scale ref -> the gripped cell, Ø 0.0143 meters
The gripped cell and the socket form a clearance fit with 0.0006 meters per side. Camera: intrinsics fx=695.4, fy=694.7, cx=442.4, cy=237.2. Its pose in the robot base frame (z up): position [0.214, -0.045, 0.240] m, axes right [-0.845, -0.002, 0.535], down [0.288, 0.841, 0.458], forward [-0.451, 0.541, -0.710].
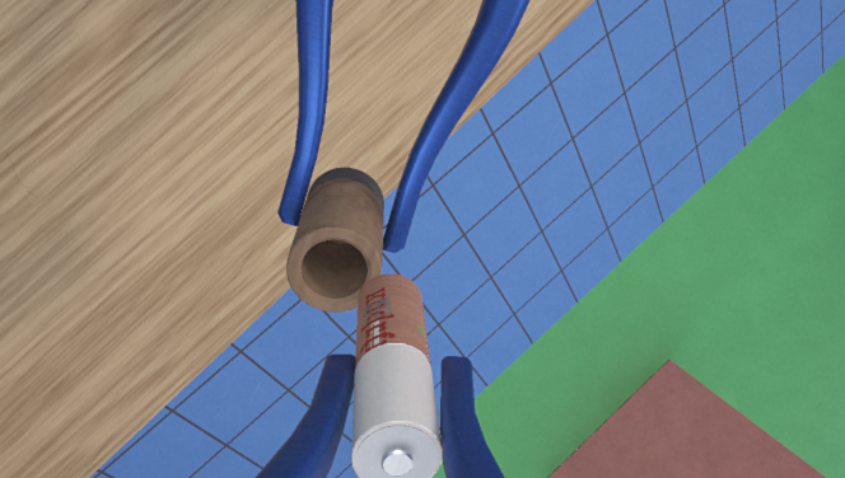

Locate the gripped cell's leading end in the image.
(390, 301)

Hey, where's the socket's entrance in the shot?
(334, 271)

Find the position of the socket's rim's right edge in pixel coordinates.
(367, 274)

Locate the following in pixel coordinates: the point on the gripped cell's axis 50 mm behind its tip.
(397, 458)

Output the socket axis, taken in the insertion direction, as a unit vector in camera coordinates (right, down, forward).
[-0.06, -0.41, 0.91]

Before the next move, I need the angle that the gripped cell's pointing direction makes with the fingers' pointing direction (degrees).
7.7°

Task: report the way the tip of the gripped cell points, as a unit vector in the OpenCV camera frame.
[-0.09, -0.41, 0.91]

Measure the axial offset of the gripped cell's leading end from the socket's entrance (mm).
11.0 mm

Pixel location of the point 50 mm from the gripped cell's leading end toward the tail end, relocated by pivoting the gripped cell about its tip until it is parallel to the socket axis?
(388, 458)

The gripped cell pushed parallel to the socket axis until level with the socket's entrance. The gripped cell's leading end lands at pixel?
(390, 278)

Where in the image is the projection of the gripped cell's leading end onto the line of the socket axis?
(330, 294)

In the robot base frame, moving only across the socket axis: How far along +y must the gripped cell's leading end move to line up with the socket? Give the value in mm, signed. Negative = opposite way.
-2.3

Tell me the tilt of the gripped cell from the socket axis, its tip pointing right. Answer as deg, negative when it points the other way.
-1.5

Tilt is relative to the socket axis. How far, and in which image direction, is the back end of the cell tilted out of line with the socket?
1.5° to the right

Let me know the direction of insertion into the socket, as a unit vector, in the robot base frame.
[-0.47, 0.15, -0.87]

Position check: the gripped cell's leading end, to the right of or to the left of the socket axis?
Right

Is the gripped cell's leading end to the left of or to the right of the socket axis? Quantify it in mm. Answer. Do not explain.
Right, 13.2 mm

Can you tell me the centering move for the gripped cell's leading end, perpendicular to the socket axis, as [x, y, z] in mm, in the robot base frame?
[11.2, -2.3, -6.5]

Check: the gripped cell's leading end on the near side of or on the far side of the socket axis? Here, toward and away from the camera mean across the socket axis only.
Far side

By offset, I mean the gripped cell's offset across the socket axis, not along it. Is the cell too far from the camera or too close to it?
Too far from the camera, by 0.6 mm.
